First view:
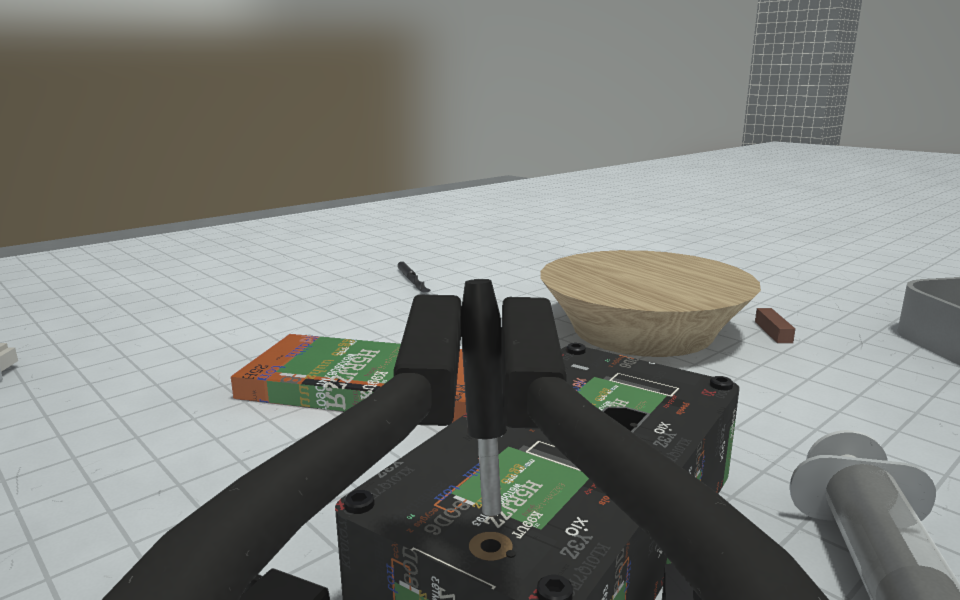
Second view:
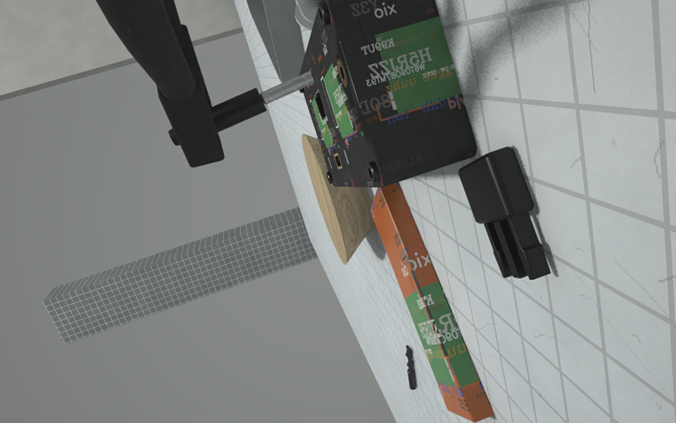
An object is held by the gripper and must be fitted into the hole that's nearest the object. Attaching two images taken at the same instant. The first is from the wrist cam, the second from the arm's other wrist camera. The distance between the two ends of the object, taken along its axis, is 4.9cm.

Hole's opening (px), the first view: [490, 545]
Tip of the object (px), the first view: [492, 513]
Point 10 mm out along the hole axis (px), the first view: [490, 505]
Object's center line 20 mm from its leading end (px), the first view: [486, 421]
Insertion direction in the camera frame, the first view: [0.01, 0.95, 0.32]
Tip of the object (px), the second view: [313, 76]
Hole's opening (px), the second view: [342, 73]
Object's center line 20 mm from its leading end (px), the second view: [255, 101]
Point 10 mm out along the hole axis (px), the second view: [313, 81]
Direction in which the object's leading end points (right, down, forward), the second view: [0.91, -0.41, 0.04]
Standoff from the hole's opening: 9.5 mm
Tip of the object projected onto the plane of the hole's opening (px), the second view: [341, 68]
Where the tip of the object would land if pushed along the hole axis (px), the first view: [492, 552]
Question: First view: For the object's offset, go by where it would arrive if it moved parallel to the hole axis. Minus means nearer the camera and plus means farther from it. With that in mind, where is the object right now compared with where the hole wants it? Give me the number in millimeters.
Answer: -2.0 mm
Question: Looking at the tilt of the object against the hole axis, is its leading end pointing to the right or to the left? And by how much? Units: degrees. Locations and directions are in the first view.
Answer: 3° right
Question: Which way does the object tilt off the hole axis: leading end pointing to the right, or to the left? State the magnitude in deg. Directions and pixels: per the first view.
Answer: 3° right
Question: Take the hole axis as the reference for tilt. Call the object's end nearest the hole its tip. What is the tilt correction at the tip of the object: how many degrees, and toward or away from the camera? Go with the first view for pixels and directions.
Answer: 6° away from the camera
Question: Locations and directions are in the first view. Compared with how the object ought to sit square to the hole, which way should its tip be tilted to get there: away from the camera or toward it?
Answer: Away from the camera
